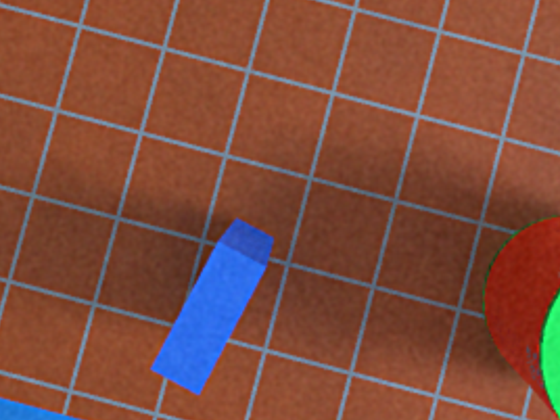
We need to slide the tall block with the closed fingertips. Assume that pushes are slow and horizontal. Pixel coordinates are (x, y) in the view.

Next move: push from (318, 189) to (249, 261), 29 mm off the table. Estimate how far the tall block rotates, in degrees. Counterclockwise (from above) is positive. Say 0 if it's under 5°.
0
